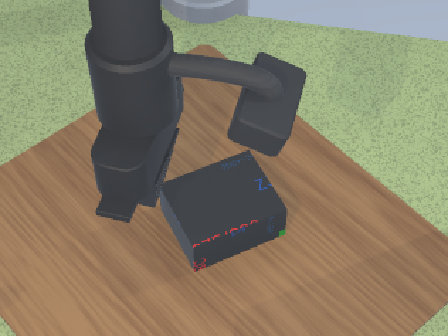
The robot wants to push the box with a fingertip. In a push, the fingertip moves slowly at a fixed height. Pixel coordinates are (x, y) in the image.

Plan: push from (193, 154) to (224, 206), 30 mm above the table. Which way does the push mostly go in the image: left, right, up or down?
down

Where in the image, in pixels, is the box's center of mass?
(222, 209)

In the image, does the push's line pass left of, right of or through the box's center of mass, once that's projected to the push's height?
Through it

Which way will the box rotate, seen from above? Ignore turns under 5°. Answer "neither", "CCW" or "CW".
neither
